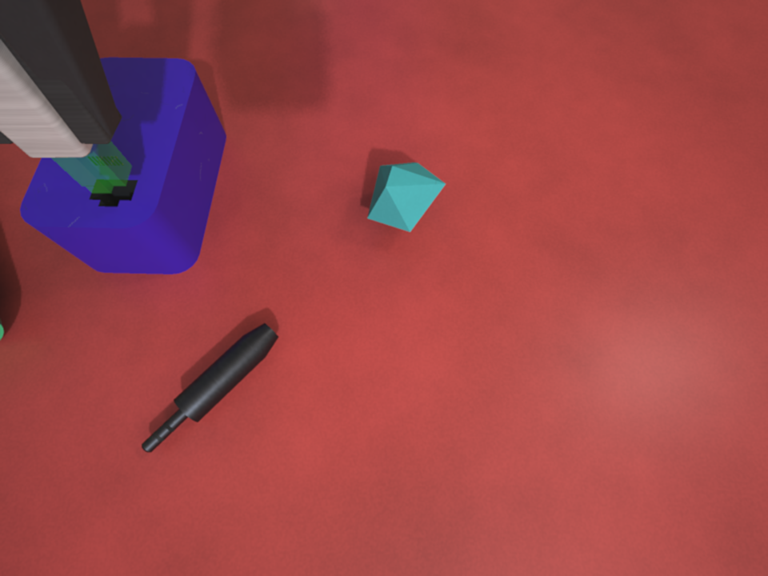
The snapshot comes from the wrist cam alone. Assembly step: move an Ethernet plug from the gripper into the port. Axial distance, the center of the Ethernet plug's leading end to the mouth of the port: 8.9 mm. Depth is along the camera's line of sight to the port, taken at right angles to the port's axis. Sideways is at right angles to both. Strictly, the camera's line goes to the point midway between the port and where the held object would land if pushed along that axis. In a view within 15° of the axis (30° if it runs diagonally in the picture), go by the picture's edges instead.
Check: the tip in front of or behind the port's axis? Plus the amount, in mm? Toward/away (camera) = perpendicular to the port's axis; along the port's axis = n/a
4.9 mm in front

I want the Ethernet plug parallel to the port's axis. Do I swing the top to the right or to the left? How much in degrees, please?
0°

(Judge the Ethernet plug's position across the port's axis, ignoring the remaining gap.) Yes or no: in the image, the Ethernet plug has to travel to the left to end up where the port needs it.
Yes

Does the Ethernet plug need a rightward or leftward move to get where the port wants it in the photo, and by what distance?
Leftward, 1.3 mm

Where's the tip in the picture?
[107, 176]

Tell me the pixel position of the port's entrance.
[113, 189]

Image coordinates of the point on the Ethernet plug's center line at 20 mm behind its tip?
[52, 118]

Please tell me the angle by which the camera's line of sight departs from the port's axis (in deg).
48

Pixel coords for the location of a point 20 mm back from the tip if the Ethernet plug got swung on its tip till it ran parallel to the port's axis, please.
[53, 118]

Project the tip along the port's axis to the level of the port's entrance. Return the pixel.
[126, 196]
